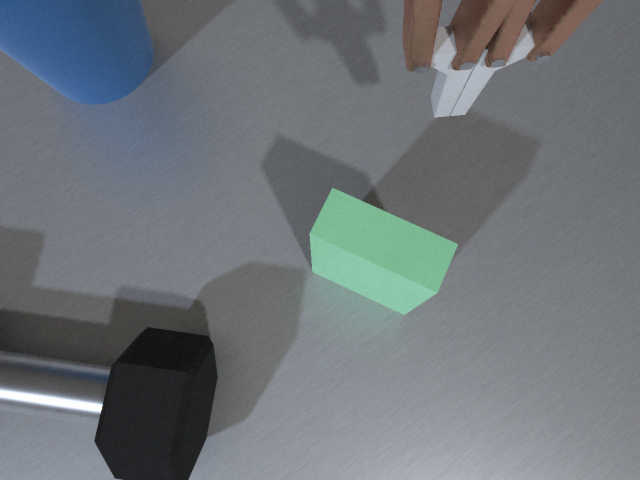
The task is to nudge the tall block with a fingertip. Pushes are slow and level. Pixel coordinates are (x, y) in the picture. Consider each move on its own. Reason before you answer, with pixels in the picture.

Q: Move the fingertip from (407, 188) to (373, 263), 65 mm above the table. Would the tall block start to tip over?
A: Center of mass: (373, 260)
The push is 65 mm up, and the edge of the base is 10 mm past the center of mass.
Tipping takes table friction over about 0.2, and most tables have more.
Answer: Yes.

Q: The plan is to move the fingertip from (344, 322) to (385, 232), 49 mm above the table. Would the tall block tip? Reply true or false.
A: Center of mass: (373, 260)
The push is 49 mm up, and the edge of the base is 10 mm past the center of mass.
Tipping takes table friction over about 0.2, and most tables have more.
Answer: true
